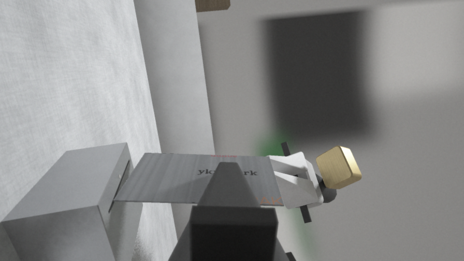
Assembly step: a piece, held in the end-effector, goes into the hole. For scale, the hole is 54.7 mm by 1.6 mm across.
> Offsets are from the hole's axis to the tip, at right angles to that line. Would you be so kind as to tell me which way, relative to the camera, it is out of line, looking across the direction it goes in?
Away from the camera
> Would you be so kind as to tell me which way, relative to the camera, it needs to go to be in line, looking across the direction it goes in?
Toward the camera
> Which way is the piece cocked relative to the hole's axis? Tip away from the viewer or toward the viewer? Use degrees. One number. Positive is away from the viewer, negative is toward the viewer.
+5
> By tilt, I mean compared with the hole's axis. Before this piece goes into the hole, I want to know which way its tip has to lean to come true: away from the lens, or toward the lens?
Toward the lens
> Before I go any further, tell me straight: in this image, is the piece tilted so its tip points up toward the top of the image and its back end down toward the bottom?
Yes
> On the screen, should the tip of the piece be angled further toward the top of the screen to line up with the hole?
No
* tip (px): (131, 173)
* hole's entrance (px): (120, 182)
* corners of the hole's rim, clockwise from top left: (128, 159), (129, 161), (109, 213), (108, 210)
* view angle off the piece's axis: 71 deg
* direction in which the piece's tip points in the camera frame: [-1.00, -0.03, -0.02]
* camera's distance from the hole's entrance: 16.7 cm
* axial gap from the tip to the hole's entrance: 5 mm
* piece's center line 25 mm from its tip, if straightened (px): (173, 166)
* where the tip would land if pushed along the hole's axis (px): (123, 174)
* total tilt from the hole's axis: 12 deg
